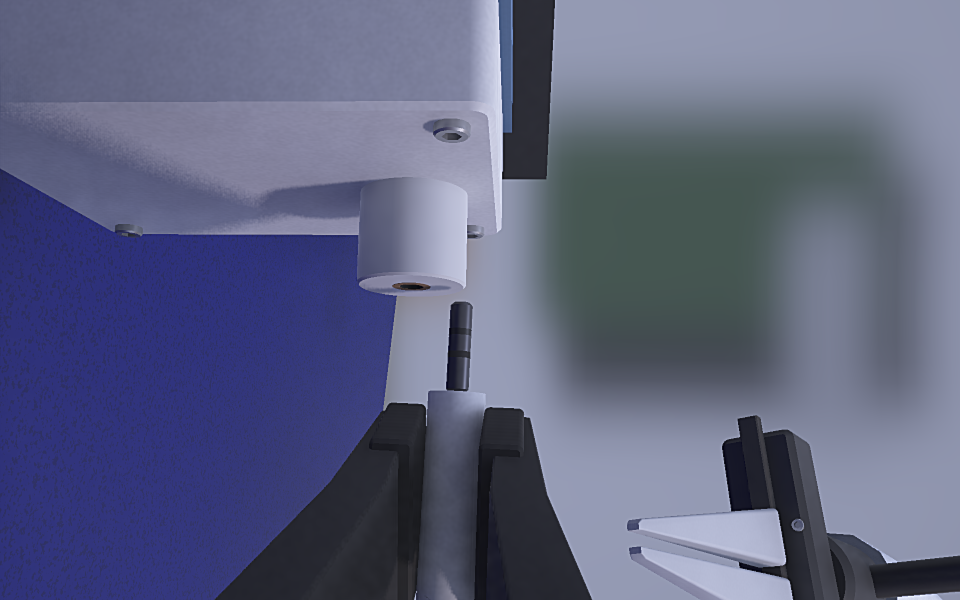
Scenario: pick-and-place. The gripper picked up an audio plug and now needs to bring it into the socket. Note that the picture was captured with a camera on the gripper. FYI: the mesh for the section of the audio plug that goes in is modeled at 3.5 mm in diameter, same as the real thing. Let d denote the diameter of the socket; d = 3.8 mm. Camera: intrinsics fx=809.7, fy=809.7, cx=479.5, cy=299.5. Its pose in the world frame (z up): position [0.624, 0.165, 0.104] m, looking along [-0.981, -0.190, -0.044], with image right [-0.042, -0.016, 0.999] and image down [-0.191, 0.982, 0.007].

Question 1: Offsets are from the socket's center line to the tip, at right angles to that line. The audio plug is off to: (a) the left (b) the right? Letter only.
b
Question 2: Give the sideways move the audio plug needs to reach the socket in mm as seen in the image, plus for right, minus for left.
-7.9 mm
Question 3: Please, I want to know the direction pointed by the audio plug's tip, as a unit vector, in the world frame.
[0.01, -1.00, 0.03]
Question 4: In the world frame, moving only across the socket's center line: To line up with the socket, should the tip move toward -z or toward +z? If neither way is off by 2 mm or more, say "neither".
-z
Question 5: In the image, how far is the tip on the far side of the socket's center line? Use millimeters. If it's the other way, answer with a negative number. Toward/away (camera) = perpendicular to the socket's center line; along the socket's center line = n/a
-0.9
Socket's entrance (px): (411, 286)
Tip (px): (461, 302)
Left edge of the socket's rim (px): (399, 286)
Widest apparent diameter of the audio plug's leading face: 16 px
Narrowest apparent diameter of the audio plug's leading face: 3 px
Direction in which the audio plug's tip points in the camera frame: [0.05, -0.98, 0.18]
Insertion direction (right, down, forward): [0.02, -0.98, 0.19]
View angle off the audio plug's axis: 80°
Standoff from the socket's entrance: 2.6 mm
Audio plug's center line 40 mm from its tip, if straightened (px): (456, 570)
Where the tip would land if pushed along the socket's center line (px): (462, 286)
